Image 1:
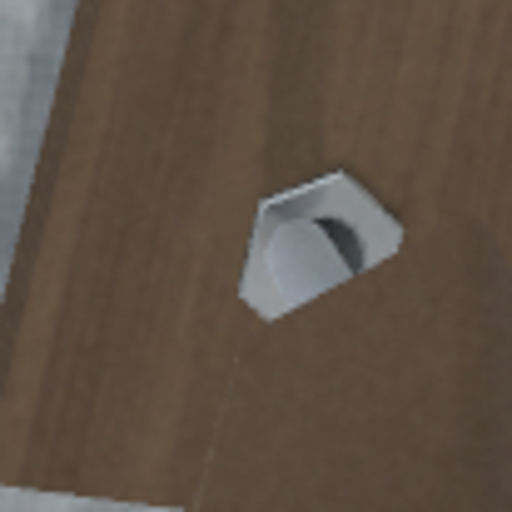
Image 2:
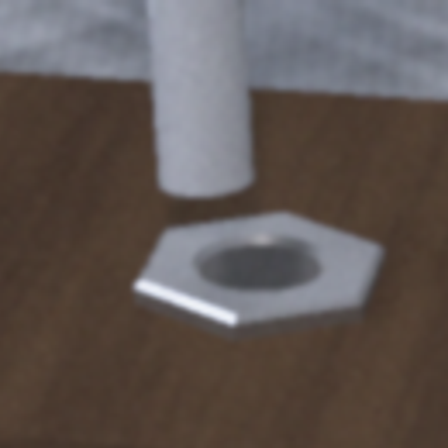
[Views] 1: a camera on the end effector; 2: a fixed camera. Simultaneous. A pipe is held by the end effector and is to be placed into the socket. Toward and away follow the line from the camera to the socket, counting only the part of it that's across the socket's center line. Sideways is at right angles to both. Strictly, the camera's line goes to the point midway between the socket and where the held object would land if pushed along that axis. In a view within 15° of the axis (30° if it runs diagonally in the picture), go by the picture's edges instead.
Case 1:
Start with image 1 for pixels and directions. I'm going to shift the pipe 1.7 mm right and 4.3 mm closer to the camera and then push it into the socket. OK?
Not yet. That move goes the wrong way. Swing the pipe's rear end 5 deg farther from the camera, pivoting on its tip. Move the pipe 1.7 mm right and 4.3 mm farther from the camera. Then push it straight in.
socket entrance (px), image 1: [323, 262]
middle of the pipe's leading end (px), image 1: [298, 253]
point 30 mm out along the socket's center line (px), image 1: [392, 375]
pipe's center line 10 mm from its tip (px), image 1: [312, 278]
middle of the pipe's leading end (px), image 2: [206, 180]
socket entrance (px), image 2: [260, 262]
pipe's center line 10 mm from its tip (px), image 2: [198, 39]
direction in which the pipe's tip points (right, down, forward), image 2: [0.07, 0.88, 0.48]
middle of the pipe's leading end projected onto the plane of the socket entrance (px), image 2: [206, 247]
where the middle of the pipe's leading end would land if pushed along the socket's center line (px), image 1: [289, 237]
